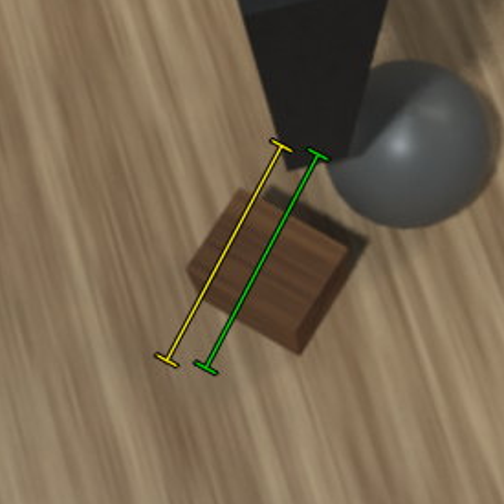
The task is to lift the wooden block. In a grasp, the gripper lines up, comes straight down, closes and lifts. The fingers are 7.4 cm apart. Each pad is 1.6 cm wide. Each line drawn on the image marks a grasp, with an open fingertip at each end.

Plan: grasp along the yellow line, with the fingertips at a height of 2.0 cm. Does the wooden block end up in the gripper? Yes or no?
Yes
